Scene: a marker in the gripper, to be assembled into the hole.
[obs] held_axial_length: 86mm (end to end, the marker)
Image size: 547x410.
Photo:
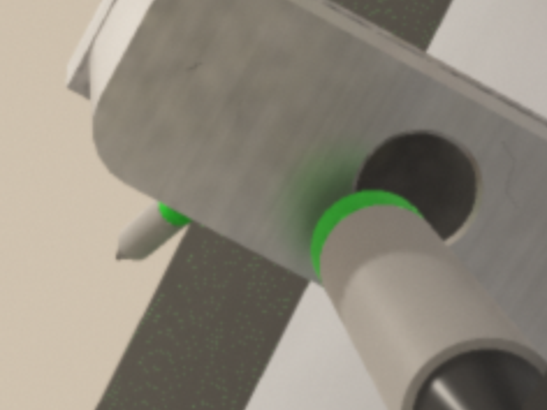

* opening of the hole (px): (417, 193)
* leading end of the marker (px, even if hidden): (368, 245)
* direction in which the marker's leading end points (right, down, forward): [0.05, -0.31, 0.95]
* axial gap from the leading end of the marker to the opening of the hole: 5.8 mm
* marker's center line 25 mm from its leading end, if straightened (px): (406, 302)
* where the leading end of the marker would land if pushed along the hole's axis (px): (360, 233)
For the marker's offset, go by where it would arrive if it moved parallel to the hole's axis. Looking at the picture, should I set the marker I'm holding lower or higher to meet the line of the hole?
higher
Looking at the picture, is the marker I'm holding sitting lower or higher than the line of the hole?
lower
